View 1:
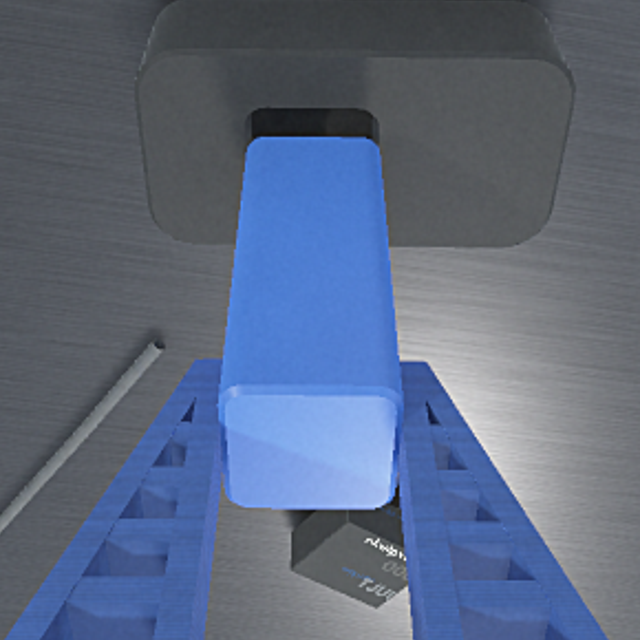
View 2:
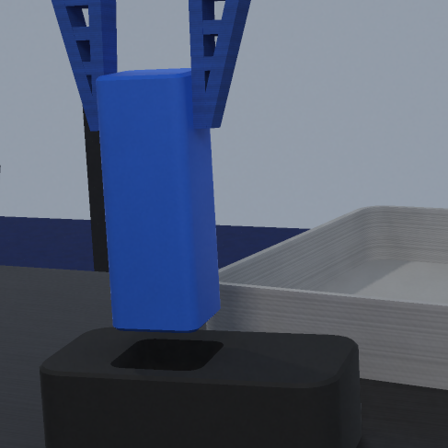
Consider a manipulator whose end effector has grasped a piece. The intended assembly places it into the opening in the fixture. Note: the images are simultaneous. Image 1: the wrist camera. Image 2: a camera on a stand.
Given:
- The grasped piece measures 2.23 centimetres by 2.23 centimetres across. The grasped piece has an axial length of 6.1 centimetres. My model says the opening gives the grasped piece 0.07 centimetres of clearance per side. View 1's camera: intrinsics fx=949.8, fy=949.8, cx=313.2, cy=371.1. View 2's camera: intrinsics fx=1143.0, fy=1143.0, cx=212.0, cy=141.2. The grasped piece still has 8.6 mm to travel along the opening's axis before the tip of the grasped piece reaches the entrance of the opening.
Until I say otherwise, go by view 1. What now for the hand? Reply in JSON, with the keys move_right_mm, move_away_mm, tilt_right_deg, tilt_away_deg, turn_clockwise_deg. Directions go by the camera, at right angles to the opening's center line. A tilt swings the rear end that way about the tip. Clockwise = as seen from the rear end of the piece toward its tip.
{"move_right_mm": -0.3, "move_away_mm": 0.4, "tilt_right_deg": 0, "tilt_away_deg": 0, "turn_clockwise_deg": 0}
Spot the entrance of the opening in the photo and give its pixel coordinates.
(311, 169)
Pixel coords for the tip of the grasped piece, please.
(312, 193)
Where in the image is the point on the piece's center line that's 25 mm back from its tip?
(312, 280)
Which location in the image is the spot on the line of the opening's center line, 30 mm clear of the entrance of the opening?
(310, 267)
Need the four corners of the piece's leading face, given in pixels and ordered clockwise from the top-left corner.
(251, 138), (375, 139), (369, 243), (255, 242)
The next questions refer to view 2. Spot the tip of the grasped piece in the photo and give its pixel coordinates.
(167, 319)
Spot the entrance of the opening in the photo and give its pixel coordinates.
(168, 354)
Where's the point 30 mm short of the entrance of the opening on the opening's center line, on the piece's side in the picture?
(160, 235)
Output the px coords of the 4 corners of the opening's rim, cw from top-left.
(105, 367), (141, 338), (228, 341), (198, 371)
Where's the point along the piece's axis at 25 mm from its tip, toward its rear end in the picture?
(161, 220)
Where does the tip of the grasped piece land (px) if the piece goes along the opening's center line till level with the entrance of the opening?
(170, 353)
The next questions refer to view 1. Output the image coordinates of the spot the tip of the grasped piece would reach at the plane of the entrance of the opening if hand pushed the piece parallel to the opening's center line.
(313, 167)
